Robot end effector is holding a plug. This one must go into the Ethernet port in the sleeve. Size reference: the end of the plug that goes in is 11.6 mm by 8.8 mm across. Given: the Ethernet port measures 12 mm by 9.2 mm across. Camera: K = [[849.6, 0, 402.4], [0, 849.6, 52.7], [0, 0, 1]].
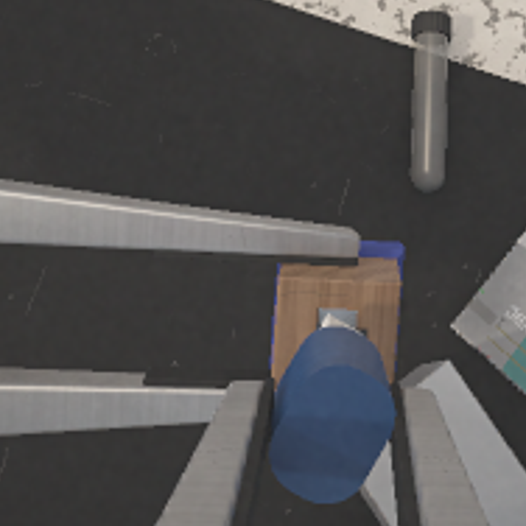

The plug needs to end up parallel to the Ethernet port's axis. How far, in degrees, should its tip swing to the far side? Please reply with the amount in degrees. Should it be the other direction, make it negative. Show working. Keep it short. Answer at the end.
Tip at [326, 353]
30 mm back along its center line: [332, 422]
If it were straight, that would be at [319, 442]
The difference has a component of 19.6 px to the near side
At about 7.45 px/mm, that's 19.6 / 7.45 = 2.6 mm
Its tail end leans asin(2.6 / 30) = 5° that way, so its tip points to the far side
So: -5
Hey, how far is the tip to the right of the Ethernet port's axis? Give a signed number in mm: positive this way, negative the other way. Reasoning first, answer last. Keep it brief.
Tip at [326, 353], Ethernet port at [335, 342]
Gap along the axis ≈ 8.2 mm
Pushed straight in, it lands at [328, 335]
Its miss has a component of 7.6 px left
Scale that way ≈ 5.66 px/mm
Offset = 7.6 / 5.66 = 1.3 mm
So: -1.3
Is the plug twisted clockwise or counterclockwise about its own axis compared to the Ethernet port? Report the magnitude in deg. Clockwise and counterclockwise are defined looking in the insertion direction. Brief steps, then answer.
Across its tip, its midline runs from [304, 340] to [349, 366]
Matched to the Ethernet port, that would run from [300, 352] to [353, 354]
So it's rolled about 27° clockwise
So: Clockwise, 27°
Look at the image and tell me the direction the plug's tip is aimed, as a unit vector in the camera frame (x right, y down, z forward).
[-0.11, 0.05, 0.99]
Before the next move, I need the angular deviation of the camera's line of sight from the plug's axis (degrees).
17°
